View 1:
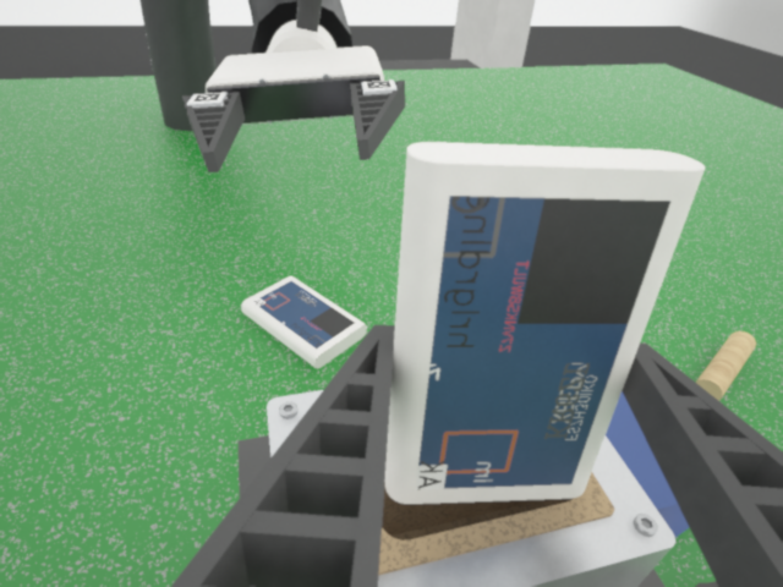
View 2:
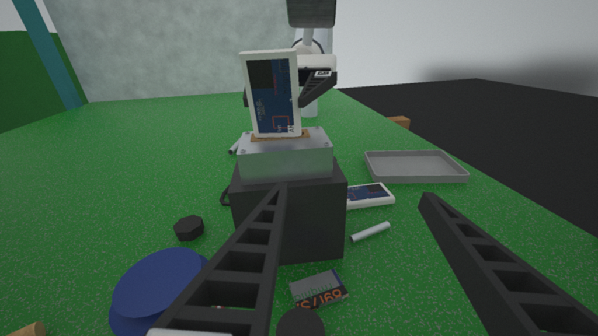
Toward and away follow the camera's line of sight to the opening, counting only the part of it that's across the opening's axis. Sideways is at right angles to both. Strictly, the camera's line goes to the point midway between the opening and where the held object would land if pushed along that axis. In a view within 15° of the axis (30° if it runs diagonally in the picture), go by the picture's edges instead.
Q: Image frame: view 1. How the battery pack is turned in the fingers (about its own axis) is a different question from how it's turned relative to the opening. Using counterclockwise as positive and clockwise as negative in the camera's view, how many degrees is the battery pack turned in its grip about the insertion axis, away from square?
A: +7°

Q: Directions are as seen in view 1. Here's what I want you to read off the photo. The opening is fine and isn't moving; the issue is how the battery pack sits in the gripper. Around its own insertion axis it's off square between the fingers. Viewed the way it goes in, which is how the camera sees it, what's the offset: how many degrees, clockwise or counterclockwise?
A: 7 degrees counterclockwise

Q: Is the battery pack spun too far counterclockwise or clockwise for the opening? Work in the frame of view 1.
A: Clockwise

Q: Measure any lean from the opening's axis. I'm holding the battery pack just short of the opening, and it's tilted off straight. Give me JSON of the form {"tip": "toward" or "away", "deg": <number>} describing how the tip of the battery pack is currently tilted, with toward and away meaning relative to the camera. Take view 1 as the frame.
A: {"tip": "toward", "deg": 7}

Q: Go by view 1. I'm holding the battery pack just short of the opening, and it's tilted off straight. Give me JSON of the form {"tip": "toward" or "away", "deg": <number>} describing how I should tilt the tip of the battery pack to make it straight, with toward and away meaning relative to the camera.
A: {"tip": "away", "deg": 7}

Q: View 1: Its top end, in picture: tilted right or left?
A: left

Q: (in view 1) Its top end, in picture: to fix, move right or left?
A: right

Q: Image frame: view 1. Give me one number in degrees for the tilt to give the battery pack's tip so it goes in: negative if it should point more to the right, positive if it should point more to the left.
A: +3°

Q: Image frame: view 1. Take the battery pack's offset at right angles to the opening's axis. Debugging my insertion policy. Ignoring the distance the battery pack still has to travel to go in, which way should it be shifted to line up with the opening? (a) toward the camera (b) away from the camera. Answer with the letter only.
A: a

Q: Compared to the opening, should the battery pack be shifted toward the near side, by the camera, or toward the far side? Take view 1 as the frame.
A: Toward the near side, 3.0 mm.
